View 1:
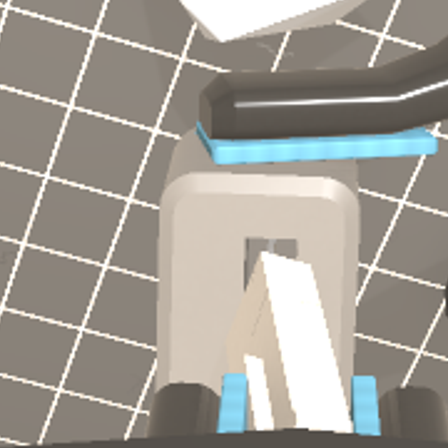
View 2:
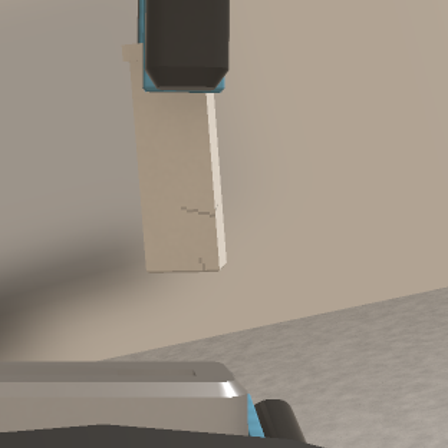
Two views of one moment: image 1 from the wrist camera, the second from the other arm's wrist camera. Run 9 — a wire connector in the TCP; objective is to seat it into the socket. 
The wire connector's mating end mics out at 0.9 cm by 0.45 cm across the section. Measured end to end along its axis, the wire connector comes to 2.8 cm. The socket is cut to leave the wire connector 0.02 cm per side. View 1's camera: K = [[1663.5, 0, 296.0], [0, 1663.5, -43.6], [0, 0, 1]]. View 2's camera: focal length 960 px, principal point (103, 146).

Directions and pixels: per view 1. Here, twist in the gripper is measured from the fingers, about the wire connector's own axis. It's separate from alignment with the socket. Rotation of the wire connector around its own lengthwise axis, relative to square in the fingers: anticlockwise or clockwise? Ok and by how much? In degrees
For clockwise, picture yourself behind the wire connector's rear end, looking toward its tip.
20 deg clockwise
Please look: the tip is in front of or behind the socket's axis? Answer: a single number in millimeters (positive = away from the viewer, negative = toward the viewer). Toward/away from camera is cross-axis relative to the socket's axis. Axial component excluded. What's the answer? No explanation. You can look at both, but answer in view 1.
-3.8
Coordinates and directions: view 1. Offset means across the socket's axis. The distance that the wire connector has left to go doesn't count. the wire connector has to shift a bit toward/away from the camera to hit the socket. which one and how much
away, 3.8 mm
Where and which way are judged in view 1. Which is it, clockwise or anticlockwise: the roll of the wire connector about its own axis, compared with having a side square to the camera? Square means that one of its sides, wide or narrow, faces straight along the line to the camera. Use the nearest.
clockwise
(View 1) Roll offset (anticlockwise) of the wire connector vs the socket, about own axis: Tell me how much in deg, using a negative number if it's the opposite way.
-18
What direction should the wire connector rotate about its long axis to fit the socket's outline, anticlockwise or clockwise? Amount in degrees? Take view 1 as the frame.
18 deg anticlockwise
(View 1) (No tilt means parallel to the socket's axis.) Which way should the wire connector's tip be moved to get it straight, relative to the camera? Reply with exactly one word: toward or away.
away
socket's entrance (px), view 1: (269, 285)
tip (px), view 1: (267, 301)
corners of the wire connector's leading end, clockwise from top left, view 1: (260, 249), (309, 263), (273, 353), (225, 339)
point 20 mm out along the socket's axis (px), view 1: (262, 382)
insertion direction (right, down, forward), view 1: [0.01, -0.20, 0.98]
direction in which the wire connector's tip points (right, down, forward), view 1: [-0.11, -0.29, 0.95]
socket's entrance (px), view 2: (156, 372)
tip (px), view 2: (186, 269)
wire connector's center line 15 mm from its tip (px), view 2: (177, 147)
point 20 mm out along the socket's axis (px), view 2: (155, 207)
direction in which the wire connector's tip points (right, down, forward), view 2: [0.08, 1.00, 0.05]
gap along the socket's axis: 12.4 mm
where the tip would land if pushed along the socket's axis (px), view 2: (187, 372)
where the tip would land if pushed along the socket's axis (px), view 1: (271, 247)
